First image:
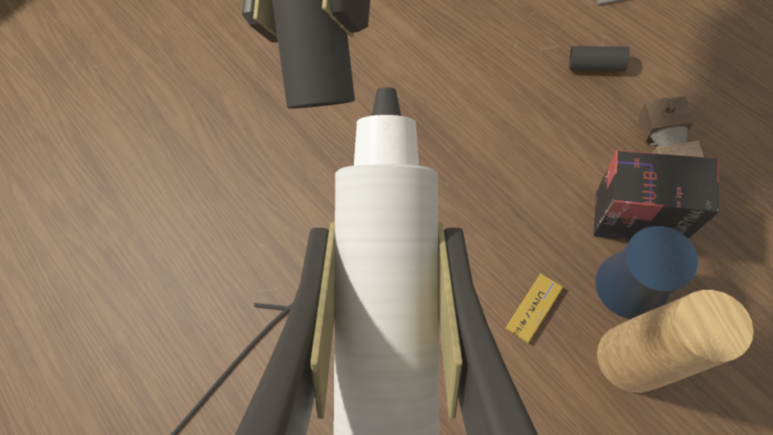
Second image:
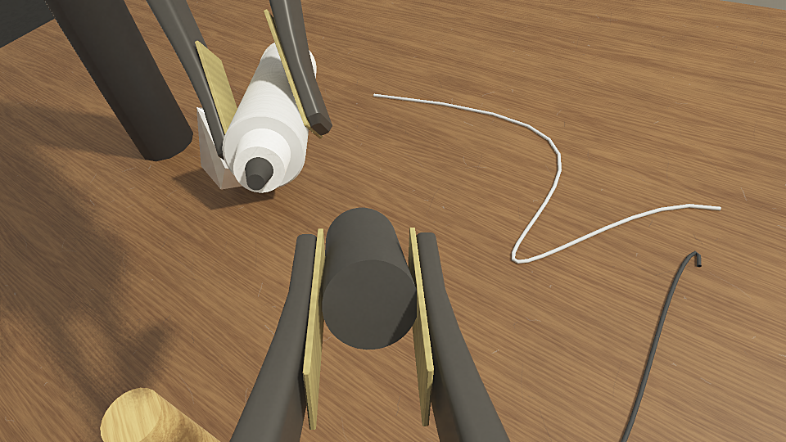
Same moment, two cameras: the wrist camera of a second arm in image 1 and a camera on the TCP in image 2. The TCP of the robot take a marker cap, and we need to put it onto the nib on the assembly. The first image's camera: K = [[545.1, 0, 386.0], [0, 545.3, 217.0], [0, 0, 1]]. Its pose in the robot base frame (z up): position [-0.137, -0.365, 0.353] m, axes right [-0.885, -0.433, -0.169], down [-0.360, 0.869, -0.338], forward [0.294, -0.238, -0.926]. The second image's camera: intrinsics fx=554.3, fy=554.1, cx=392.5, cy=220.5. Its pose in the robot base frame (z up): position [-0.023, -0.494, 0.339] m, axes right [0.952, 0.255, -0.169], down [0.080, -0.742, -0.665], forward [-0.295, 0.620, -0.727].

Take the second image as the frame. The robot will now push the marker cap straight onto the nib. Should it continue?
Not yet. Tilt the marker cap's back end 15° away from the camera, pivoting on its leading end. Move the marker cap 26.2 mm left and 11.9 mm toward the camera. Then guide it straight on.
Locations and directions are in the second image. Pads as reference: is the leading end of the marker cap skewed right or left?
left
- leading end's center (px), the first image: (321, 105)
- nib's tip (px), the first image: (386, 90)
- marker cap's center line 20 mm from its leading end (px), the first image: (311, 23)
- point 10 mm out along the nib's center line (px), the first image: (386, 43)
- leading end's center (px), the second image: (361, 241)
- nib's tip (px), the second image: (255, 182)
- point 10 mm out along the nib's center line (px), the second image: (249, 202)
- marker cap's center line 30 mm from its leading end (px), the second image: (368, 287)
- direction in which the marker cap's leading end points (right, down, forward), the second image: [-0.10, -0.26, 0.96]
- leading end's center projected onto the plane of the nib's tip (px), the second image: (360, 234)
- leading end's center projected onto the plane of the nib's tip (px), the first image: (321, 117)
